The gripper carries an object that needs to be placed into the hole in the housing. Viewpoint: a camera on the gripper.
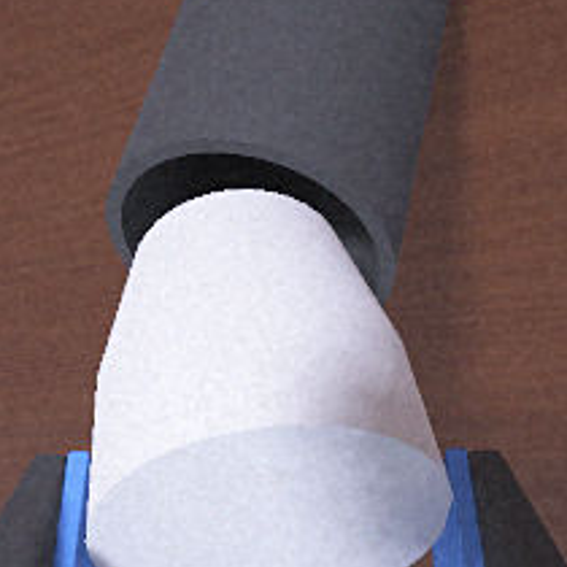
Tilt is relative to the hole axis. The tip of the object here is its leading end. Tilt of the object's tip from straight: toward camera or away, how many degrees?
Away, 12.7°
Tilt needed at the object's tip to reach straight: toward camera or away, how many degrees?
Toward, 12.7°
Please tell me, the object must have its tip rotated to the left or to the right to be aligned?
To the right.
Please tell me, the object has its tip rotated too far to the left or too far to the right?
Too far to the left.
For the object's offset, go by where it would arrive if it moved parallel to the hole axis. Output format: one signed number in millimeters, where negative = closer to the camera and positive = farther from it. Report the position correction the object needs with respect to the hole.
6
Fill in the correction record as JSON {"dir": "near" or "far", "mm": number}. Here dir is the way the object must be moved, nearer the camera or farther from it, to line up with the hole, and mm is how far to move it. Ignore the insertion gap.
{"dir": "far", "mm": 6}
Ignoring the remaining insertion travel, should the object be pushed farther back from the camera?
Yes.
